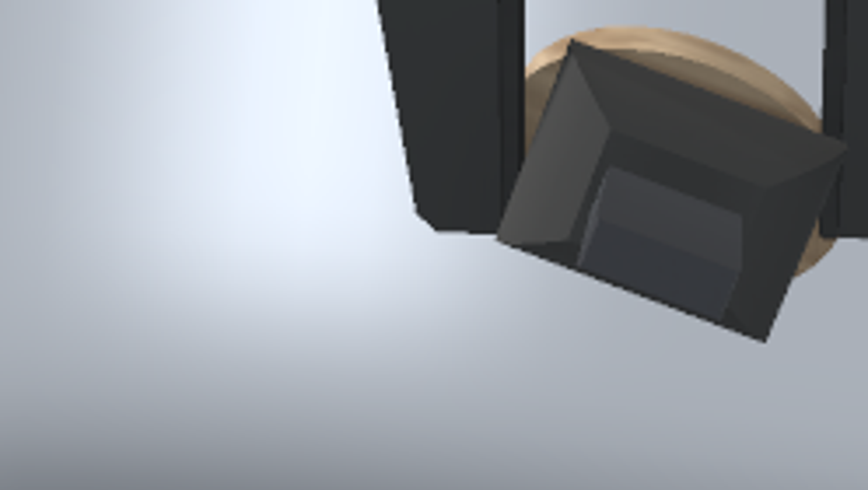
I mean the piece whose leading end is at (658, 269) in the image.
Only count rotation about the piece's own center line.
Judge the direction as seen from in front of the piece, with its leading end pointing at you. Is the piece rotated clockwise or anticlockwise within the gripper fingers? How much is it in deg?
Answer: 21° clockwise
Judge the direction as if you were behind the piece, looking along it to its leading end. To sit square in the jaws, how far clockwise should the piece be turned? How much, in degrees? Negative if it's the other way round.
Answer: 21
